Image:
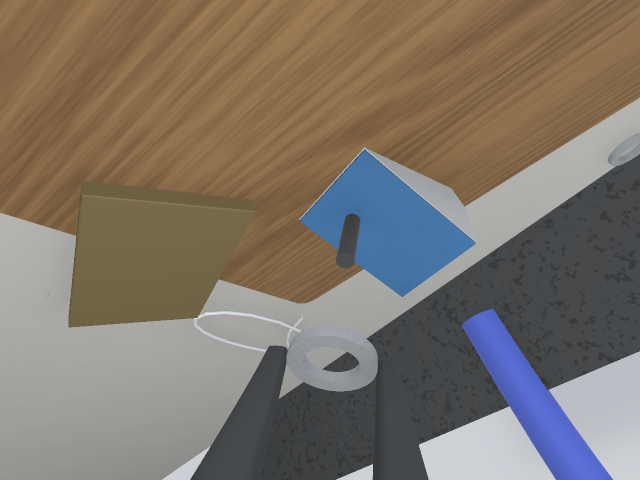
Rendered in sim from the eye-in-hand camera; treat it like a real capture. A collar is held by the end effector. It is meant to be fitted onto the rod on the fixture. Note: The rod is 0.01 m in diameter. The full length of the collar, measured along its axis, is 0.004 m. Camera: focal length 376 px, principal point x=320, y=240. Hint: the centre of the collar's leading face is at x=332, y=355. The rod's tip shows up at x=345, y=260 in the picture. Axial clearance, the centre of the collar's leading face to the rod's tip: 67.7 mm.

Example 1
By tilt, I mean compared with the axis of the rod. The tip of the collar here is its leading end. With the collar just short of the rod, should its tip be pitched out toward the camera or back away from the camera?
Back away from the camera
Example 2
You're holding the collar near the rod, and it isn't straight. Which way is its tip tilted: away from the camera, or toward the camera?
toward
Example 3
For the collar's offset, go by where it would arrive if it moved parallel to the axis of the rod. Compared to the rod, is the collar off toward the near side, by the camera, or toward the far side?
Toward the near side, 7.8 mm.
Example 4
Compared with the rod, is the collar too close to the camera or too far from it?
Too close
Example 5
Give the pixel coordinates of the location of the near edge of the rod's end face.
x=346, y=253
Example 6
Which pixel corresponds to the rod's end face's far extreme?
x=343, y=268
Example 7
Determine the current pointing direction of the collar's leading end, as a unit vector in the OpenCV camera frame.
[0.14, -0.60, 0.79]
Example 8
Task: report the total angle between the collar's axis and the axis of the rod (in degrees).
3.6 degrees
